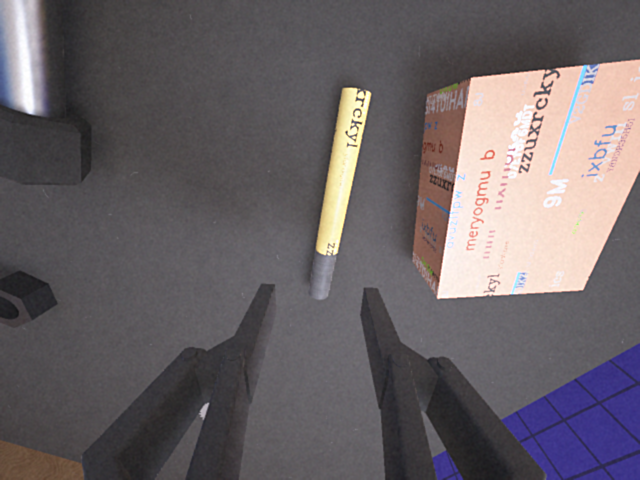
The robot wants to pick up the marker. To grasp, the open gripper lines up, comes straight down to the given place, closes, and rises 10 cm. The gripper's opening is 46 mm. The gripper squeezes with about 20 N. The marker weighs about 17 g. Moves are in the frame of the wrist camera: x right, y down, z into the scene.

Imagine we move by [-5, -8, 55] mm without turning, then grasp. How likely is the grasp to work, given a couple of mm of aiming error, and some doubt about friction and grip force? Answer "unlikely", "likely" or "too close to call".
too close to call

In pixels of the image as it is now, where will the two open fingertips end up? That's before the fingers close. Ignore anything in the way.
[282, 270] and [342, 272]

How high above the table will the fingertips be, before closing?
9 mm

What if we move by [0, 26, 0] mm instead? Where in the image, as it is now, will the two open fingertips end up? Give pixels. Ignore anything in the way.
[275, 346] and [361, 349]

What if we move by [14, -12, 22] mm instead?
[304, 271] and [377, 274]

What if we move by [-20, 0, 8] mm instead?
[243, 295] and [323, 298]

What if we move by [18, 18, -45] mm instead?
[304, 386] and [440, 392]

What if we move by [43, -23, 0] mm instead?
[355, 256] and [441, 259]

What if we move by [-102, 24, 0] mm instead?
[84, 342] and [170, 346]

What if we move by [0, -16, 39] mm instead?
[286, 262] and [351, 264]

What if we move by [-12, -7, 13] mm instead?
[260, 281] and [338, 284]
